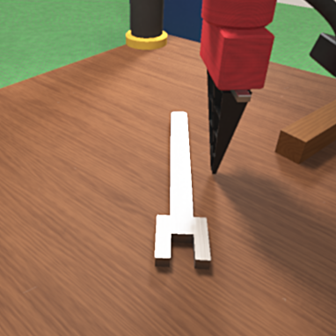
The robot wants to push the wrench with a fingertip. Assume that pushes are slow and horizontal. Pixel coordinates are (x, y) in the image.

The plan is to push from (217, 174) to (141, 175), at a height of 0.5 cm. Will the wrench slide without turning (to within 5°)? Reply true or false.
false
